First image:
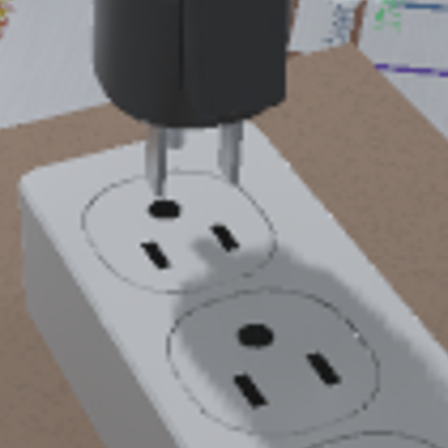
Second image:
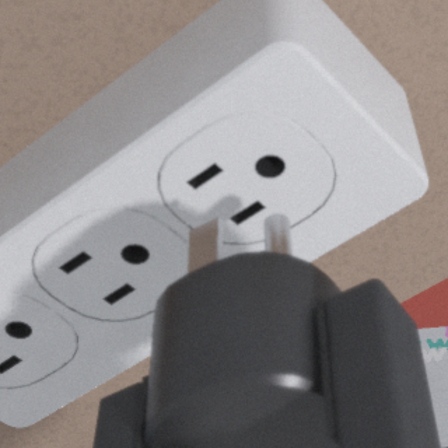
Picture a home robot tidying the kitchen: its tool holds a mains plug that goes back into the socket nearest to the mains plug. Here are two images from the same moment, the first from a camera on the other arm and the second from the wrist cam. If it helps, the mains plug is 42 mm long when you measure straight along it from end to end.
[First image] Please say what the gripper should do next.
Turn the mains plug 7 degrees counterclockwise, as seen from its tail end. Then slide it straight in.
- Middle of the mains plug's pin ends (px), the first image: (181, 163)
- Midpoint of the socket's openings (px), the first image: (178, 229)
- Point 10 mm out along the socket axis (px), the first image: (179, 182)
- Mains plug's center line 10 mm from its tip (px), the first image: (184, 115)
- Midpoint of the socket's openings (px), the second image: (246, 182)
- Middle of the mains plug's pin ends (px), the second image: (249, 233)
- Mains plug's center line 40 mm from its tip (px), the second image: (254, 432)
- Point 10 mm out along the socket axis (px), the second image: (247, 217)
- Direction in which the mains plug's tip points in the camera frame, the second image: [-0.02, -0.63, 0.77]
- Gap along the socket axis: 14 mm
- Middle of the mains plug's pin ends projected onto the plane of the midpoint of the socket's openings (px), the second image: (248, 183)
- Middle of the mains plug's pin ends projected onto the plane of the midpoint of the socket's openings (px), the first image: (180, 228)
